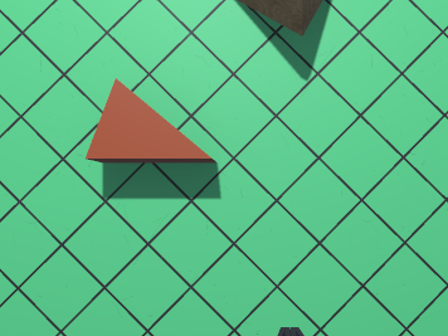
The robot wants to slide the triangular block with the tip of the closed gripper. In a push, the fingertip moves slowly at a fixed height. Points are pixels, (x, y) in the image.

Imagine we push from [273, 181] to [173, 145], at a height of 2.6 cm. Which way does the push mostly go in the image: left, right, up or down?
left

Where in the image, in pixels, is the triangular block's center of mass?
[144, 135]

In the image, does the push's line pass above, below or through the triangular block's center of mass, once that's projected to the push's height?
Through it

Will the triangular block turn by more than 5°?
No.
